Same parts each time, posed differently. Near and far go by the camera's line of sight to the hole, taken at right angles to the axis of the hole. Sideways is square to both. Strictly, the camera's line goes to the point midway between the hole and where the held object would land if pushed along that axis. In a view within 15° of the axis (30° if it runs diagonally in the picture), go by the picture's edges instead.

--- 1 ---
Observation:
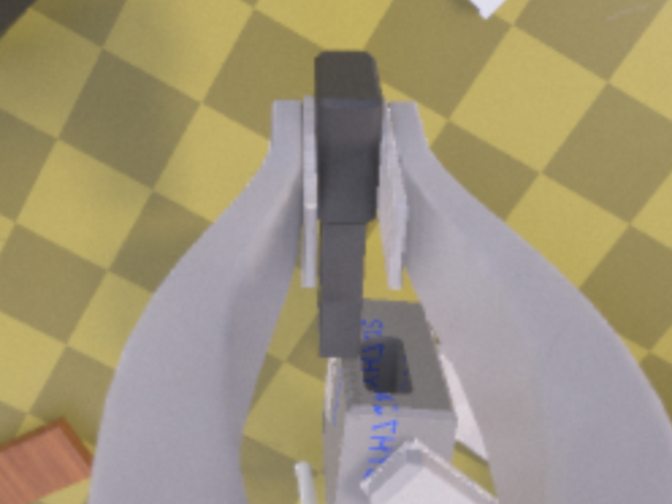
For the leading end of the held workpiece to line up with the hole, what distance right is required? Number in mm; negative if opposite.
10

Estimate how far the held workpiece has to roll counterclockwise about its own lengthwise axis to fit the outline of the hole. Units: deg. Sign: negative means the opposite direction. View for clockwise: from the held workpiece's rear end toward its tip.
0.0

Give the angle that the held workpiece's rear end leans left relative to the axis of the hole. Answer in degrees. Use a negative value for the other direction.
3.1

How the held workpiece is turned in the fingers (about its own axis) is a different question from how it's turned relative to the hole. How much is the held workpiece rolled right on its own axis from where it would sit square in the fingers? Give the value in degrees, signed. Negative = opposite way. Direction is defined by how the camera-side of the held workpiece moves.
0.0

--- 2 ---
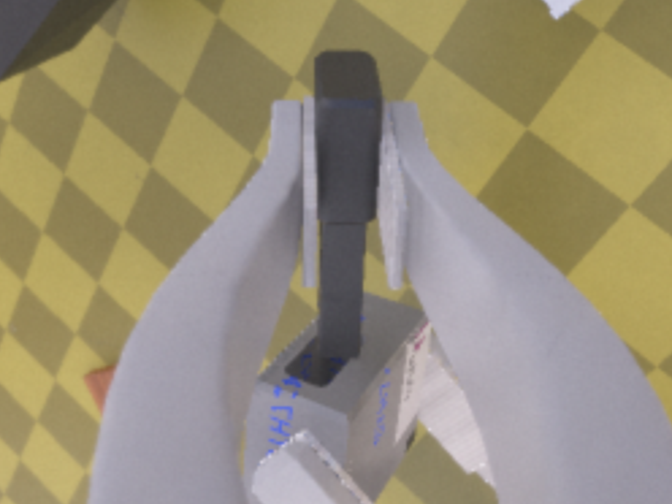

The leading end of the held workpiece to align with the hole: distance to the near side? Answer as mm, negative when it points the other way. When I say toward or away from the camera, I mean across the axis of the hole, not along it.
3

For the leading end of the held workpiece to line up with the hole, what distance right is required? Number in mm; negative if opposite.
-2

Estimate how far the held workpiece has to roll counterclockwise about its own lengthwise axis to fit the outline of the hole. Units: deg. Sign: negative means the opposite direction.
-28.4

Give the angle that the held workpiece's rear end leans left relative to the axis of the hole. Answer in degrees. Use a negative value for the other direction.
2.7

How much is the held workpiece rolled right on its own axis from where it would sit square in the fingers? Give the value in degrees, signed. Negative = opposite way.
0.0

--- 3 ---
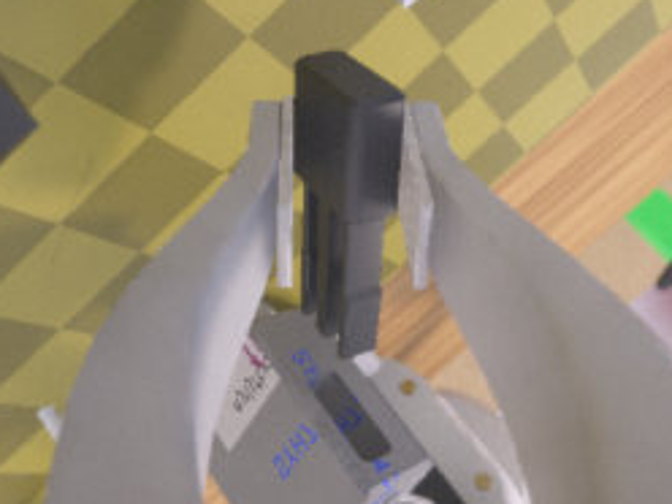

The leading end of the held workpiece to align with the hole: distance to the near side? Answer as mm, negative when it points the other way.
5

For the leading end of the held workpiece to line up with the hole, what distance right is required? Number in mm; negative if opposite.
11

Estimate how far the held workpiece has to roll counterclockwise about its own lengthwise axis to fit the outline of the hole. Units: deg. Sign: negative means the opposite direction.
13.1

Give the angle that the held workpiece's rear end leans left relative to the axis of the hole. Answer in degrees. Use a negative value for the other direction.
25.1

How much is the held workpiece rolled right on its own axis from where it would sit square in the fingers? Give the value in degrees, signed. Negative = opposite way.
27.4

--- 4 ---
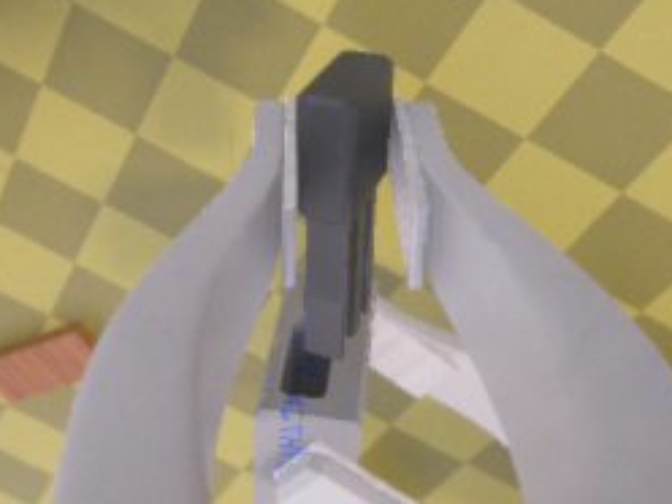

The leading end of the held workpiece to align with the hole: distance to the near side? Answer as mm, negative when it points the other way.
-1

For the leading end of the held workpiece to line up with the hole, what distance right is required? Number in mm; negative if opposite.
-5

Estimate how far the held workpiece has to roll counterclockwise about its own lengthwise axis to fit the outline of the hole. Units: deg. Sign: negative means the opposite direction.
14.0

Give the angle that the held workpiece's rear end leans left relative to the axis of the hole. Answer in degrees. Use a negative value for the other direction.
1.9

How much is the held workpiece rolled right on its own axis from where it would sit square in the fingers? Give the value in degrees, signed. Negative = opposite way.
-22.2

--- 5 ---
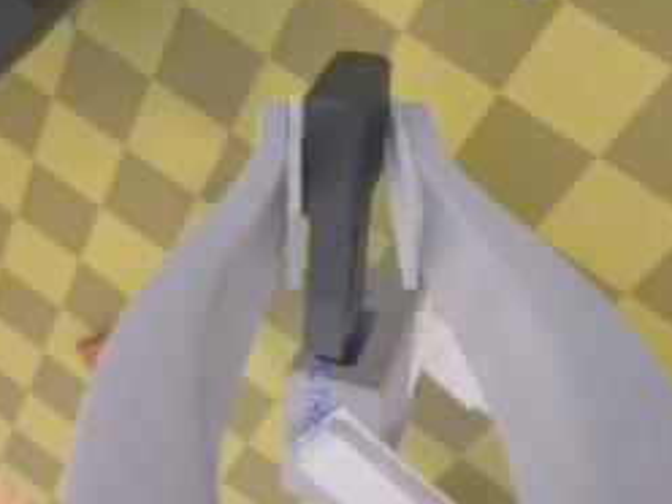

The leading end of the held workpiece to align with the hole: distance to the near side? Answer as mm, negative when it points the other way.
-9

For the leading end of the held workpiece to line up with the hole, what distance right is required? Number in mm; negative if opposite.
3

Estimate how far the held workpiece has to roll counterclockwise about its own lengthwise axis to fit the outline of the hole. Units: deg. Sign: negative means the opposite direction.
-3.0

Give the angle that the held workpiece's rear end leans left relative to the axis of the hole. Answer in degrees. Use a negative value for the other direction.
-0.7

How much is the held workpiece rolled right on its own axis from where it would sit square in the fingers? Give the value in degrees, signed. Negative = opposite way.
-17.3

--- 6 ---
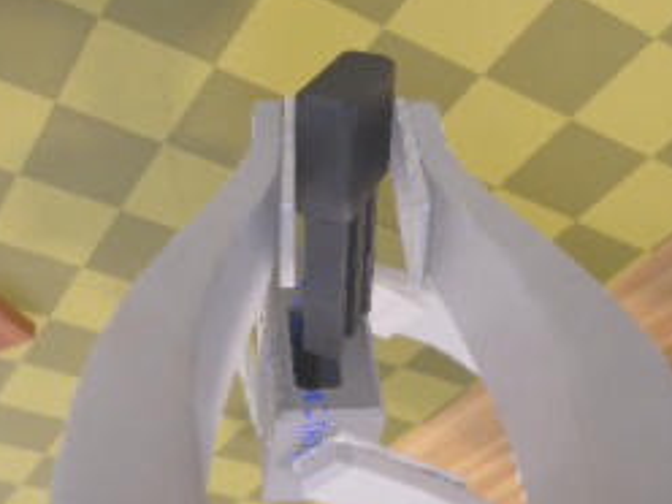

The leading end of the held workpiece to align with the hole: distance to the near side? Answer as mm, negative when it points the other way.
3

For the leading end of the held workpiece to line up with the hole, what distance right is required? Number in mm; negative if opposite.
-4

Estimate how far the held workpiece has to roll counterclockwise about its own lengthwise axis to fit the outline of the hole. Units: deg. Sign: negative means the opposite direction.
30.3

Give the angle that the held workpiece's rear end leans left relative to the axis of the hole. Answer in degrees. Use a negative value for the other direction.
7.7

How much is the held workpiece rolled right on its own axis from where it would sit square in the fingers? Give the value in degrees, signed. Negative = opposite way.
-24.4

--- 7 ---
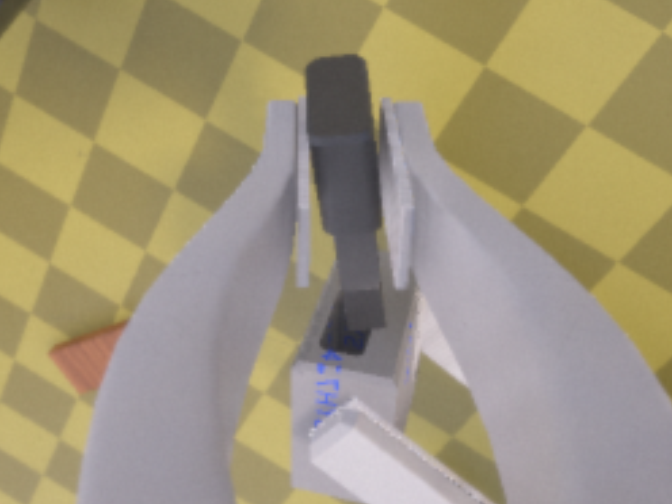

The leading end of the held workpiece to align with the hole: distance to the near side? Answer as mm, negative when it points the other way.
4

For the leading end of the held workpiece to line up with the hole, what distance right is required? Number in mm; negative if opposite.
-2

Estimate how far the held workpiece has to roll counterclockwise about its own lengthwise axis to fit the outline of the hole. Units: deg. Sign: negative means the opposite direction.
-15.4

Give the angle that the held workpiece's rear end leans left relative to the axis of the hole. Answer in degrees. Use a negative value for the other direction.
6.5

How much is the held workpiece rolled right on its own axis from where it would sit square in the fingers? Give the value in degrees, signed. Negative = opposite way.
1.0

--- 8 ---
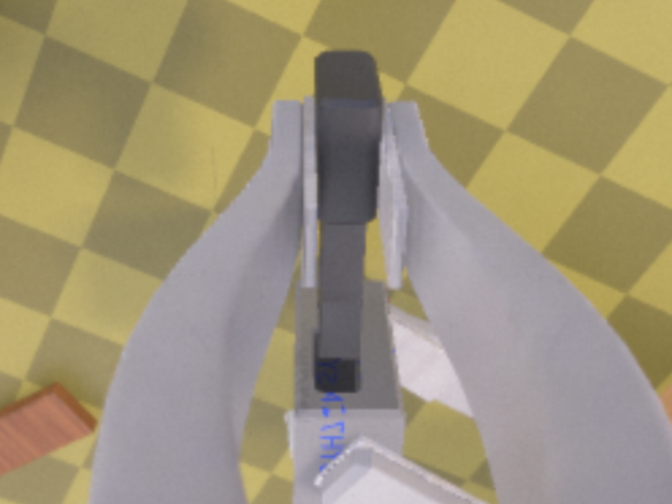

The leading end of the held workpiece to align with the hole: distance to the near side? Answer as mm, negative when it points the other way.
0

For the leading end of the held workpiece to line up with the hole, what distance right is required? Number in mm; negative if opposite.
0

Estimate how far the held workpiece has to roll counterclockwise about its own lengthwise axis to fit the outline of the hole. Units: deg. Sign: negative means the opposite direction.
0.0

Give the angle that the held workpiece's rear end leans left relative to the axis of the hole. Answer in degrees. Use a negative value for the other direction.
0.0

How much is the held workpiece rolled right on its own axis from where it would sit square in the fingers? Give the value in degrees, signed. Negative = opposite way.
0.0
